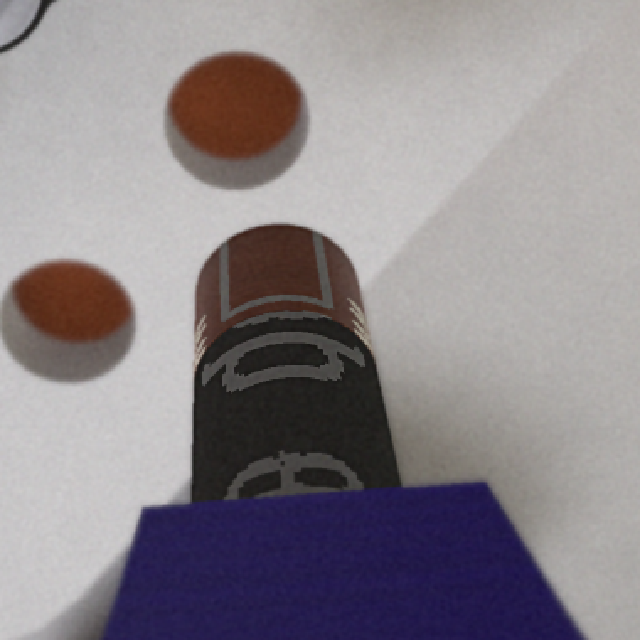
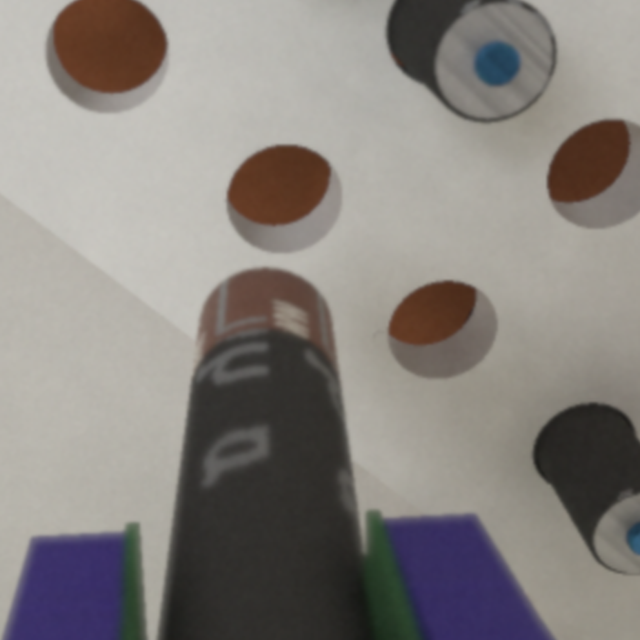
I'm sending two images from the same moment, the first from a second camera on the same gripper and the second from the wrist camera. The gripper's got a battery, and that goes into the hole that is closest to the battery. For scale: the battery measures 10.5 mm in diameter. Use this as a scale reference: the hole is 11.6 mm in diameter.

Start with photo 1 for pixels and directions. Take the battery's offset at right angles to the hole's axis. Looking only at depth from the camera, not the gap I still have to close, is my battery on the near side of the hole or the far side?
It's on the far side.
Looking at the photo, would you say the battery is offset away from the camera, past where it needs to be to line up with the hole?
Yes
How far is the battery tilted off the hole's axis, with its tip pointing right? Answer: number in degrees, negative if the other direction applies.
1
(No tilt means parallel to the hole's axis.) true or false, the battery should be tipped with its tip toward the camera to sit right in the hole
false
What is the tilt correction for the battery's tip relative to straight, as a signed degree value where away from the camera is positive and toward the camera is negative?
+6°
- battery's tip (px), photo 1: x=277, y=293
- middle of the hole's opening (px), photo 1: x=236, y=122
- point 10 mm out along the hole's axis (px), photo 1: x=240, y=163
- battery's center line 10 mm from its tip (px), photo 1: x=285, y=384
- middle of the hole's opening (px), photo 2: x=284, y=199
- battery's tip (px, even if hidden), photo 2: x=265, y=326
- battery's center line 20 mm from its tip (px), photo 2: x=265, y=477
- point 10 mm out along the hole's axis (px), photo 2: x=297, y=238
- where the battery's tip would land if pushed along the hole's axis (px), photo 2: x=242, y=218
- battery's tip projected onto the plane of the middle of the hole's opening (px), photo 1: x=262, y=169
